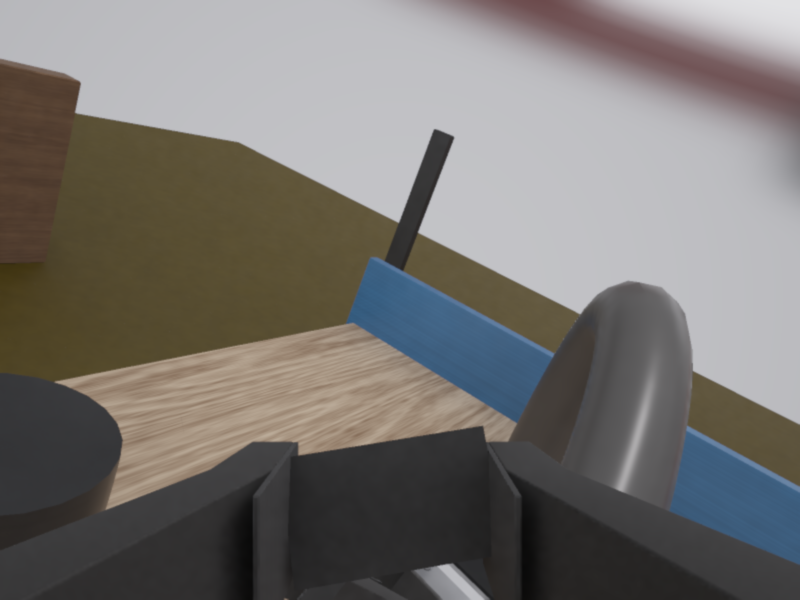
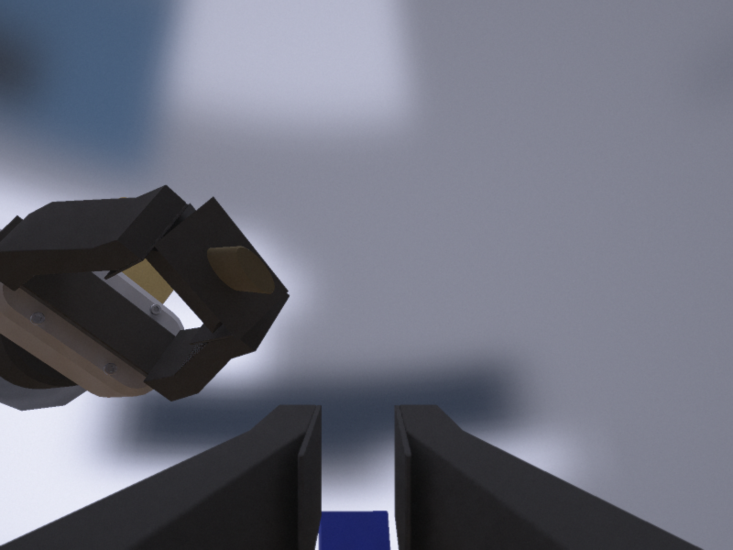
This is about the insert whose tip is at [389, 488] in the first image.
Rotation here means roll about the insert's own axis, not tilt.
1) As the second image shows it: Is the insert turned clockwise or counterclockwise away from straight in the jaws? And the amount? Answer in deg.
9° clockwise
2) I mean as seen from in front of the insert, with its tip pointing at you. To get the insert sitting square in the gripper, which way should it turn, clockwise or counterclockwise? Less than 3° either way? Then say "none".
Counterclockwise
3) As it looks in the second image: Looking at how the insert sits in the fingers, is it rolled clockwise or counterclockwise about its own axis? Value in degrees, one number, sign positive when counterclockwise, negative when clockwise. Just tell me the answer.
-9
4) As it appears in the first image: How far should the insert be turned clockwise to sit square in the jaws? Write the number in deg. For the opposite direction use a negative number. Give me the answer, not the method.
9
